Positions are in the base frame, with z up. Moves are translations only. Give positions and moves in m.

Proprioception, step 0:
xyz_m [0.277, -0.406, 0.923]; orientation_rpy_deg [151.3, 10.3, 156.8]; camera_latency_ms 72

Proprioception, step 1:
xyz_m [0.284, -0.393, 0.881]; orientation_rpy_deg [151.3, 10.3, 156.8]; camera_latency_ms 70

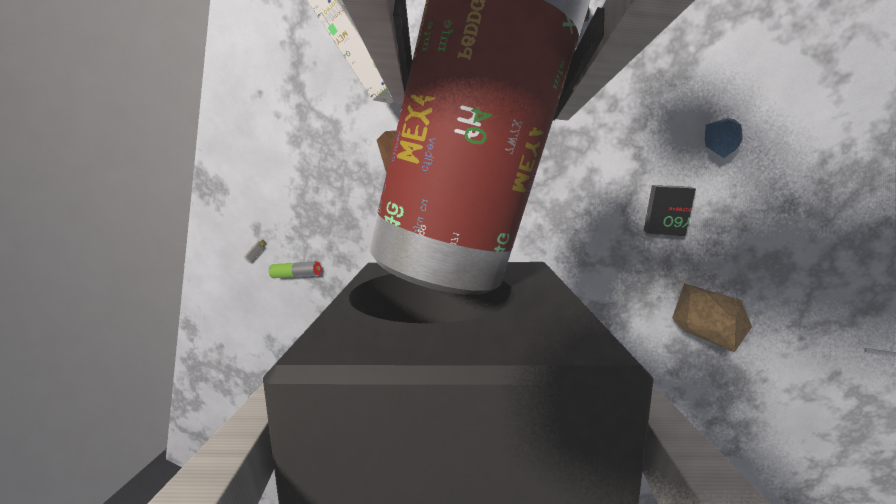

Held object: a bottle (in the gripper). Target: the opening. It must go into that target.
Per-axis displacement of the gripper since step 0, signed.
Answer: [0.007, 0.013, -0.042]
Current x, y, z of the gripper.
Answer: [0.284, -0.393, 0.881]
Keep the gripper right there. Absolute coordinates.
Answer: [0.284, -0.393, 0.881]
